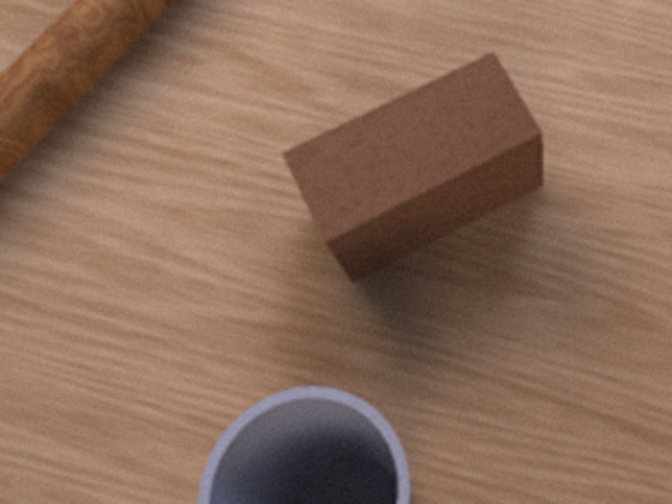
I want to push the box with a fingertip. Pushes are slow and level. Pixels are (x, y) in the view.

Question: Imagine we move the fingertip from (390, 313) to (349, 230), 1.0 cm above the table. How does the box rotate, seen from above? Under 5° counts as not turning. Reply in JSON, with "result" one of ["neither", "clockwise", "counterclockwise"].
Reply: {"result": "clockwise"}

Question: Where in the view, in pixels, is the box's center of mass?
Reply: (421, 170)

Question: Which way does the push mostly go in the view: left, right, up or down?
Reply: up
